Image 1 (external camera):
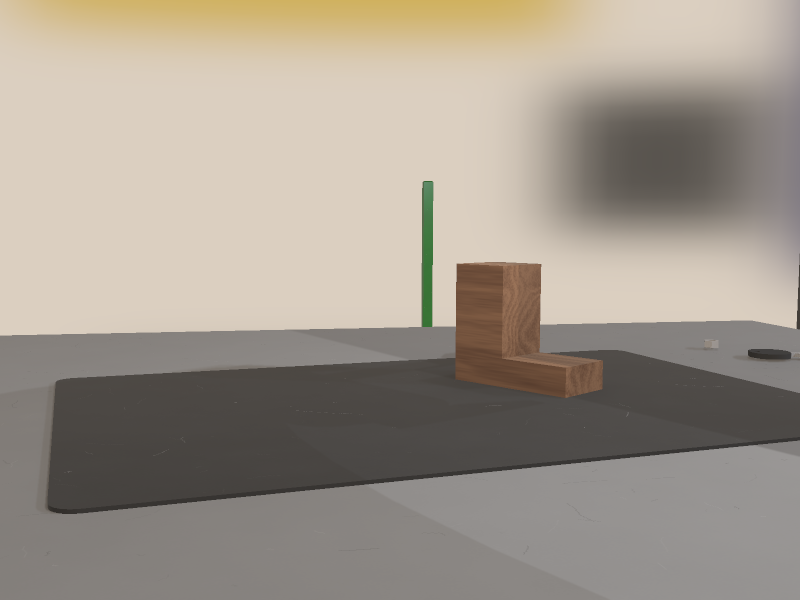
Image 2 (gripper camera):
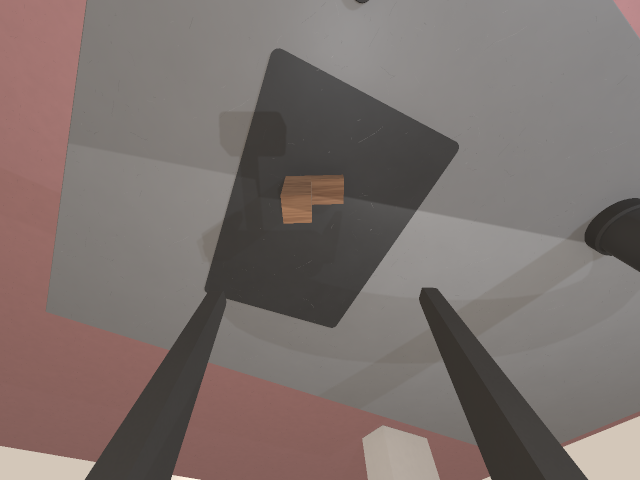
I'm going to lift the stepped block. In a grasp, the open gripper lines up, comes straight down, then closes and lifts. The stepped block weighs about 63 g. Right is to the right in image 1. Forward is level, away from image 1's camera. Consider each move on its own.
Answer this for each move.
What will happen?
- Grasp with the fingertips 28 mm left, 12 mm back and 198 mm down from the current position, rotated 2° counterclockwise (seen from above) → It's held firmly, and lifts cleanly.
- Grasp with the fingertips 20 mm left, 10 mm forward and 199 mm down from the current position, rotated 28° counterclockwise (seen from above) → It slips out as the fingers close.
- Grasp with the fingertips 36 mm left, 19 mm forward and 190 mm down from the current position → It slips out as the fingers close.
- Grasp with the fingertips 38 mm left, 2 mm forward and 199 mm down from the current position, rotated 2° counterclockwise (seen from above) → It's held firmly, and lifts cleanly.
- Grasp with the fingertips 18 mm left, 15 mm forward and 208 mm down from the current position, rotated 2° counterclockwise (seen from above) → The fingers miss it, and close on air.
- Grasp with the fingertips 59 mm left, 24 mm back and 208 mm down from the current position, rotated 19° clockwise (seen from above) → It slips out as the fingers close.
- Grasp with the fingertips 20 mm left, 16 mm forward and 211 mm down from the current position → The fingers miss it, and close on air.
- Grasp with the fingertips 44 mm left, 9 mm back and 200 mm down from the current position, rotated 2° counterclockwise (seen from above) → It's held firmly, and lifts cleanly.
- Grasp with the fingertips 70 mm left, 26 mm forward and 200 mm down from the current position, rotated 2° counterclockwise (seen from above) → A finger hits the stepped block on the way in.
